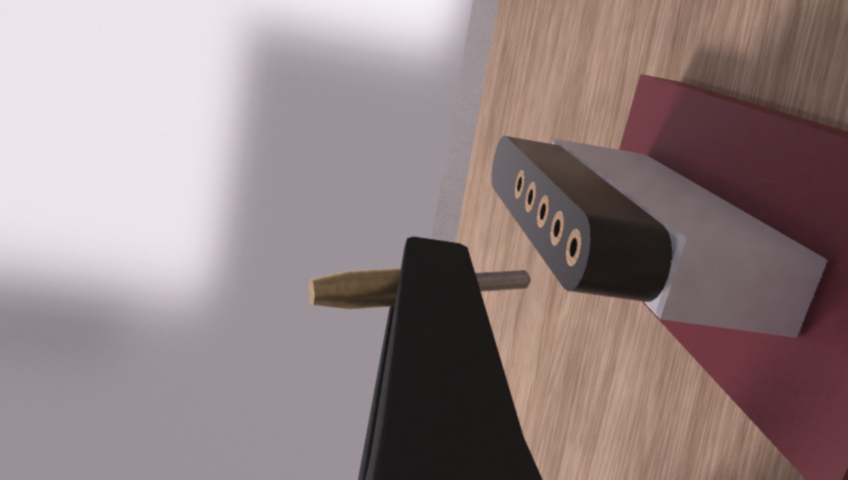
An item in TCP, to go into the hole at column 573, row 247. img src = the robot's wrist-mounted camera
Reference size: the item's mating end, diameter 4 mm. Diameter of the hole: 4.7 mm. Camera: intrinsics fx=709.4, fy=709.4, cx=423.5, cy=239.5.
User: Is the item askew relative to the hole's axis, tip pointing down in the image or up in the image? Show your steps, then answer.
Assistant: Tip at (527, 279)
30 mm back along its center line: (391, 287)
If it were straight, that would be at (386, 259)
The difference has a component of 25.5 px down in the image
At about 5.01 px/mm, that's 25.5 / 5.01 = 5.1 mm
Its rear end leans asin(5.1 / 30) = 10° that way, so its tip points up in the image
Answer: Up

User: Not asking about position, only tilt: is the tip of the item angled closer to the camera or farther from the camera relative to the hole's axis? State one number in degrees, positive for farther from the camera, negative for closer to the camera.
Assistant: 12

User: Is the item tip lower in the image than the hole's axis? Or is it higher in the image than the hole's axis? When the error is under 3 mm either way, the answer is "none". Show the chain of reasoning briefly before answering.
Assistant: Tip at (527, 279), hole at (573, 247)
Gap along the axis ≈ 14.6 mm
Pushed straight in, it lands at (592, 288)
Its miss has a component of 37.9 px down in the image
Scale that way ≈ 4.47 px/mm
Offset = 37.9 / 4.47 = 8.5 mm
Answer: Lower

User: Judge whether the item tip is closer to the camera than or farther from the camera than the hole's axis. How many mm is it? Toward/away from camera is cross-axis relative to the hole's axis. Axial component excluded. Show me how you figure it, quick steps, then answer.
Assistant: Tip at (527, 279), hole at (573, 247)
Gap along the axis ≈ 14.6 mm
Pushed straight in, it lands at (592, 288)
Its miss has a component of 24.2 px closer to the camera
Scale that way ≈ 1.71 px/mm
Offset = 24.2 / 1.71 = 14.2 mm
Answer: Closer, 14.2 mm

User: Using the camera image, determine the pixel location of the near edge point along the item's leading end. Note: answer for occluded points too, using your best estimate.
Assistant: (530, 279)

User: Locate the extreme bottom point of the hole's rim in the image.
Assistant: (572, 257)

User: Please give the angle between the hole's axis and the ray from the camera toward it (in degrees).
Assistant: 69 deg

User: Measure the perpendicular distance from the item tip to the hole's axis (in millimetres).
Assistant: 16.5 mm
